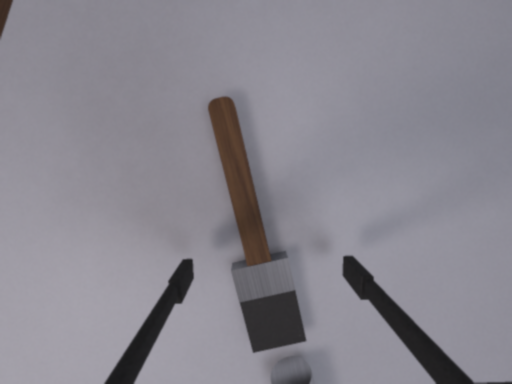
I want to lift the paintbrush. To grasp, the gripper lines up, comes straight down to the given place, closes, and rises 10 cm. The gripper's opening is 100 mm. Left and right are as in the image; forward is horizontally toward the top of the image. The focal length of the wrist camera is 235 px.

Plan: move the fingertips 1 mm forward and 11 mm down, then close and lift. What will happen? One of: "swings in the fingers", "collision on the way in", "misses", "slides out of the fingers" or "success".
misses

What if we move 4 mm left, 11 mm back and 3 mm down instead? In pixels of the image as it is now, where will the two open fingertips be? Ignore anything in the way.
[190, 281] and [334, 278]

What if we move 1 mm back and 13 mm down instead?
[198, 261] and [335, 258]
